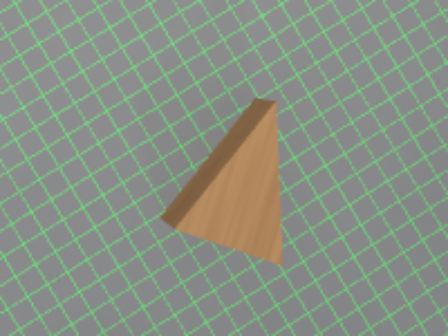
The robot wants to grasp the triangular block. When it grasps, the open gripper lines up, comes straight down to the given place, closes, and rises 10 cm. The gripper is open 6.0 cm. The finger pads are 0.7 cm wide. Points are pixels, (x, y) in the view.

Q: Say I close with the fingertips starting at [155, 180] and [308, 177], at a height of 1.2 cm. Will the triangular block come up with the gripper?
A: Yes.
